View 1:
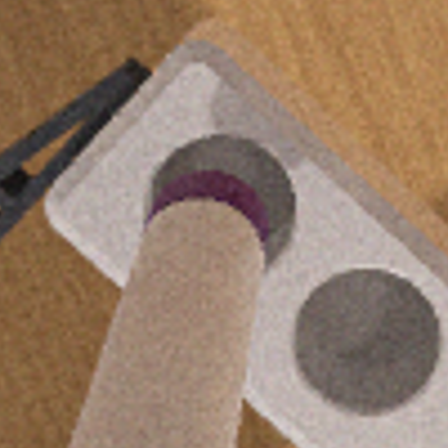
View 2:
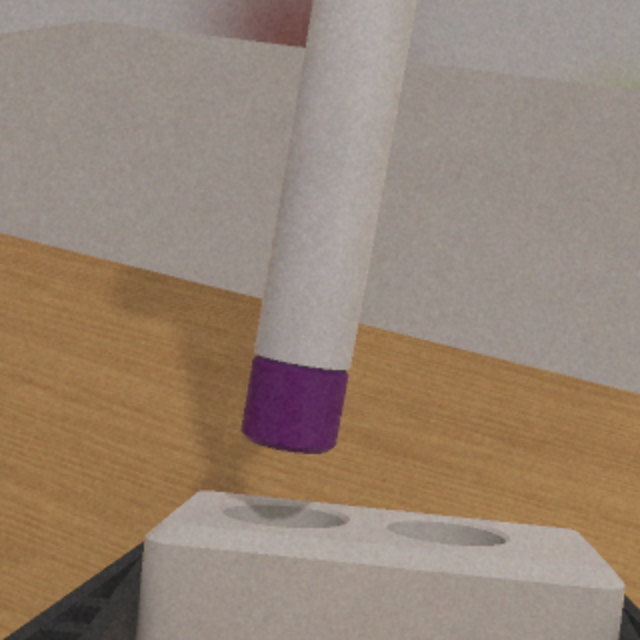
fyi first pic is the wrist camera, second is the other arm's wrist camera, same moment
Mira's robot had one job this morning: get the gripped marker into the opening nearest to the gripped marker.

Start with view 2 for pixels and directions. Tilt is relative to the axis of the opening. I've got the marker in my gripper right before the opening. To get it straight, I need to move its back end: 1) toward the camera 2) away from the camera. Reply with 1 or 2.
2
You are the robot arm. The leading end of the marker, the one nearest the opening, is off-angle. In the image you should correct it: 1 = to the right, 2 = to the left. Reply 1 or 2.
1
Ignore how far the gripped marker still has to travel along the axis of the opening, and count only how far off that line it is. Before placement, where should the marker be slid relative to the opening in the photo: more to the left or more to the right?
It should be slid more to the right.
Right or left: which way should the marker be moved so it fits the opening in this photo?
right
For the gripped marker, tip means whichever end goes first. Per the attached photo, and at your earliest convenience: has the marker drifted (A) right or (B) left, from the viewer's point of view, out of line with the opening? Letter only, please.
B
